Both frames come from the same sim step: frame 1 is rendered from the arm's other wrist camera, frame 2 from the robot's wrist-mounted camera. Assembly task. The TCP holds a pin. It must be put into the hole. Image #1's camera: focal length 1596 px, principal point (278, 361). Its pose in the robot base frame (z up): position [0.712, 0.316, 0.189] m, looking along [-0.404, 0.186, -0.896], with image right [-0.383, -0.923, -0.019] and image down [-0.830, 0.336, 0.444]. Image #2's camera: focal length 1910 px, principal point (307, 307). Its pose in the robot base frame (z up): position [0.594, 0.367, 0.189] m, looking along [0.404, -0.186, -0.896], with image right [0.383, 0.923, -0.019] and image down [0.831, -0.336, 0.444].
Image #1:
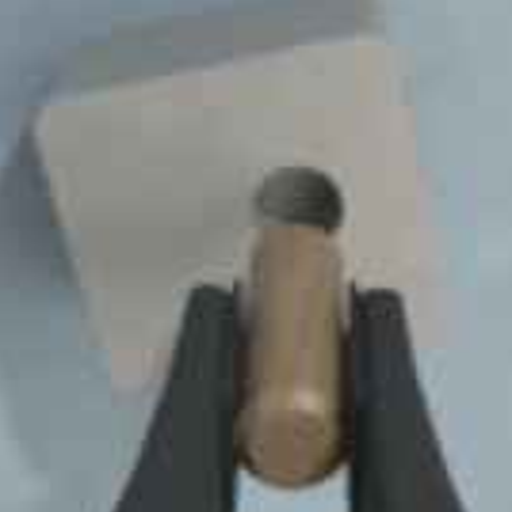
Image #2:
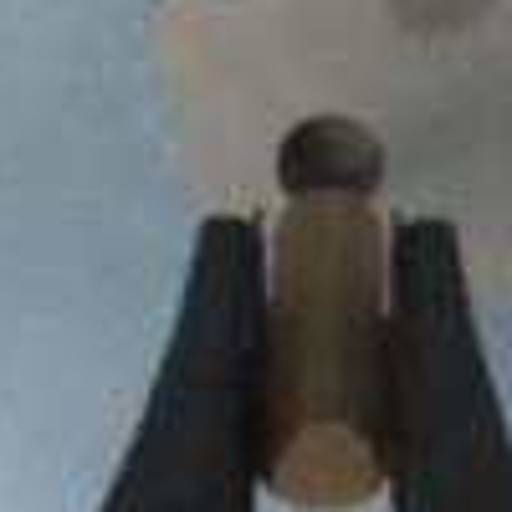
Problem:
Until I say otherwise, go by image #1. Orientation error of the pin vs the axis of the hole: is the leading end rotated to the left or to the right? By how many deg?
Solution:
0.0 deg
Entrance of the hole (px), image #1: (297, 209)
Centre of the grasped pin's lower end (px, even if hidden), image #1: (296, 262)
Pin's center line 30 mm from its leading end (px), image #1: (293, 400)
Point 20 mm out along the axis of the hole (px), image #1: (295, 282)
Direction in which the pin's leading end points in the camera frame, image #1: [0.02, -0.44, 0.90]
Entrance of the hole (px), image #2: (330, 165)
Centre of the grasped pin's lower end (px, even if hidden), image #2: (328, 233)
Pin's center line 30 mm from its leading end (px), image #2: (324, 407)
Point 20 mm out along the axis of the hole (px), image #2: (328, 257)
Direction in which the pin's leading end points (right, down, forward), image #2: [0.02, -0.44, 0.90]
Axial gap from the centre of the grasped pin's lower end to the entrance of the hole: 15.1 mm
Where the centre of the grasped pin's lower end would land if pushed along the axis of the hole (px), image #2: (330, 166)
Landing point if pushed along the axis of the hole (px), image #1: (297, 208)
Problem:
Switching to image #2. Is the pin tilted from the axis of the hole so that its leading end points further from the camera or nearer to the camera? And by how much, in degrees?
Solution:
0.0 deg
